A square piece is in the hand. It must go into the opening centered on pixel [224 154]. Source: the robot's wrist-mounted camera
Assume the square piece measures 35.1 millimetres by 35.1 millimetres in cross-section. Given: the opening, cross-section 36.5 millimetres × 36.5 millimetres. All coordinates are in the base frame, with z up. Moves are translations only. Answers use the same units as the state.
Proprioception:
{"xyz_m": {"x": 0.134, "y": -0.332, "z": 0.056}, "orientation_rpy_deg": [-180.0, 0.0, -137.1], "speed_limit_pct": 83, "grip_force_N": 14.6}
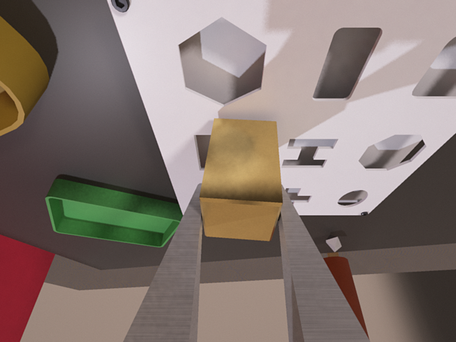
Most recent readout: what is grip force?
14.6 N
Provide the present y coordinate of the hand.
-0.332
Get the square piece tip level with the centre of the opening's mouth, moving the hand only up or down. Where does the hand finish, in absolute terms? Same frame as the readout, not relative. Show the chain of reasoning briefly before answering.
Now at {"x": 0.134, "y": -0.332, "z": 0.056}
Move by {"x": 0.000, "y": 0.000, "z": -0.005}
x: 0.134 + 0.000 = 0.134
y: -0.332 + 0.000 = -0.332
z: 0.056 - 0.005 = 0.051
Answer: {"x": 0.134, "y": -0.332, "z": 0.051}
